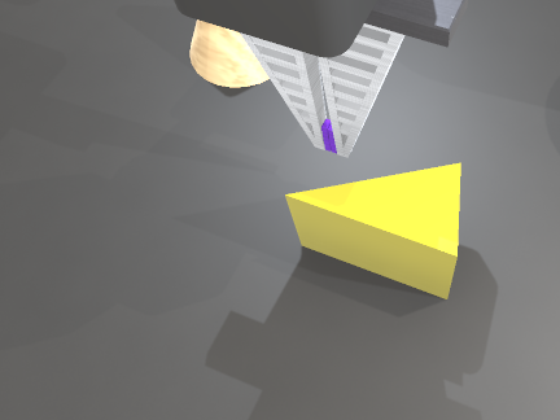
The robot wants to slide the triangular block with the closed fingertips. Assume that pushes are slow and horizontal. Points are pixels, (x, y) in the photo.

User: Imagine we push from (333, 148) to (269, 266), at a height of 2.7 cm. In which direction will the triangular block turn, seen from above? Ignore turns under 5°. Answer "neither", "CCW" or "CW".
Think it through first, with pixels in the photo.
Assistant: In the photo, it goes mostly down.
The center of mass is at (400, 230). Projected to the push's height, it's at (400, 222).
The push's line passes left of the center of mass.
Pushing down, left of the center of mass, turns it counterclockwise.
Answer: CCW
